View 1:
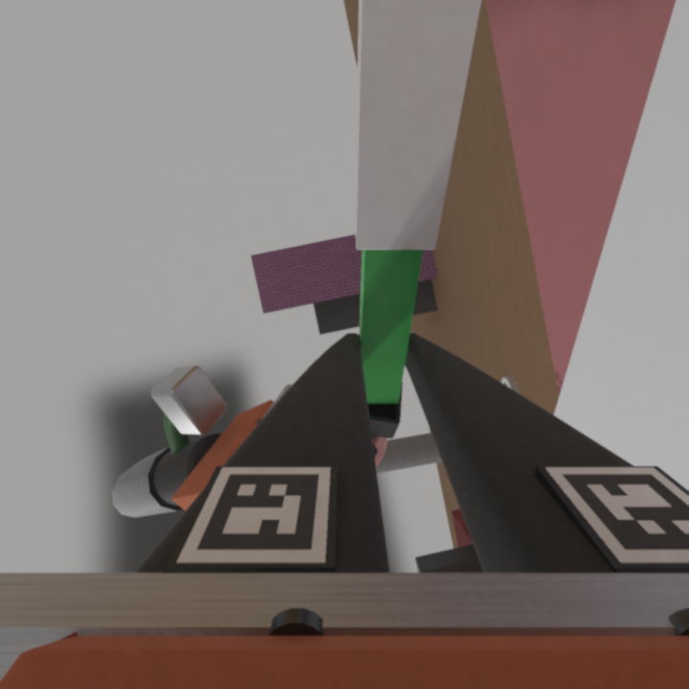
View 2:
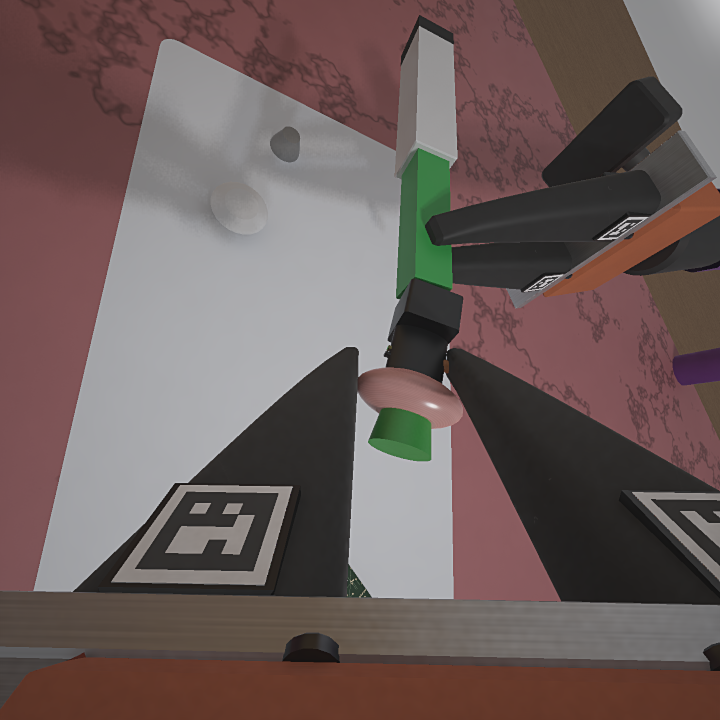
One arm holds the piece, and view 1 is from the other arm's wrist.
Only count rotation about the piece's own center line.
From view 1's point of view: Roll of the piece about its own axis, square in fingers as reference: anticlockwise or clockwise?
anticlockwise

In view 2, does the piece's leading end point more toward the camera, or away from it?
away
